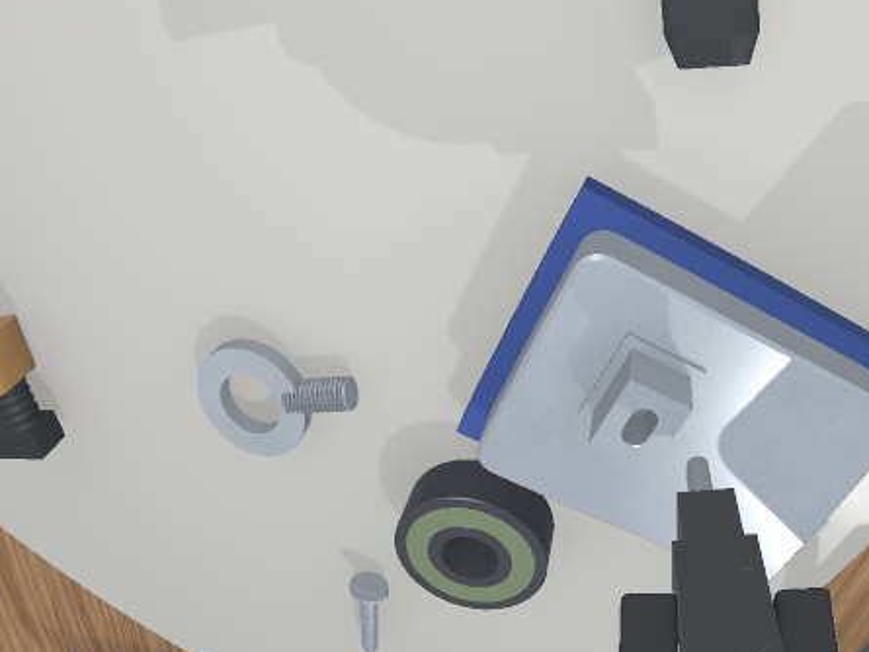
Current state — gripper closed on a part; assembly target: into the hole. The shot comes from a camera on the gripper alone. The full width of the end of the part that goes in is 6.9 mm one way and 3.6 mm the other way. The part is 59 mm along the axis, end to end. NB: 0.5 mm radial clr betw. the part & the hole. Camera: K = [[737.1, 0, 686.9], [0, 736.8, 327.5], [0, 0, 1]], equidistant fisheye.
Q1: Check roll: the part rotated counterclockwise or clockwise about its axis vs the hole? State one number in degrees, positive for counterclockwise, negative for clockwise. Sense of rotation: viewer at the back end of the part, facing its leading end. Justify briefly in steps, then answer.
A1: Across its leading end, its midline runs from (686, 470) to (707, 469)
Matched to the hole, that would run from (687, 466) to (706, 473)
So it's rolled about 31° counterclockwise
Final answer: 31
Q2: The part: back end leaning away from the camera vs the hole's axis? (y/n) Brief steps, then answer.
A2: If it were straight, the part would be seen about 38° from end-on
It's seen about 47° from end-on
Its back end leans 47 - 38 = 9° away from the camera, so its leading end points towards the camera
Final answer: Yes
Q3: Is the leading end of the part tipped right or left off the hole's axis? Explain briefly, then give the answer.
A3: Leading end at (697, 470)
30 mm back along its center line: (723, 621)
If it were straight, that would be at (705, 604)
The difference has a component of 18.7 px right
At about 7.31 px/mm, that's 18.7 / 7.31 = 2.6 mm
Its back end leans asin(2.6 / 30) = 5° that way, so its leading end points left
Final answer: Left
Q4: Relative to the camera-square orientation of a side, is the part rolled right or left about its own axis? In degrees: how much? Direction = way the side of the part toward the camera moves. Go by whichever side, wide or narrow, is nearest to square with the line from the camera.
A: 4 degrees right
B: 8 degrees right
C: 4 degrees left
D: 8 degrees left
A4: B
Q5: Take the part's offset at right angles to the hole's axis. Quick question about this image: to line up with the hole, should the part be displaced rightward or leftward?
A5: It should be displaced leftward.
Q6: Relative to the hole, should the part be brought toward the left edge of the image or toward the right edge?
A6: It should be brought toward the left edge.
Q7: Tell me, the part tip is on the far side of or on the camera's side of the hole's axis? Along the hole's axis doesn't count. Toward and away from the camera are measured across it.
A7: Far side
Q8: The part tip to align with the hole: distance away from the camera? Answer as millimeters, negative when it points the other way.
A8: -5.6
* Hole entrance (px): (639, 427)
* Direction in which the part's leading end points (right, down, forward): [-0.11, -0.57, 0.81]
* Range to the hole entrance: 12.4 cm
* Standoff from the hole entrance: 4.4 mm
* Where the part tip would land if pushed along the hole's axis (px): (696, 454)
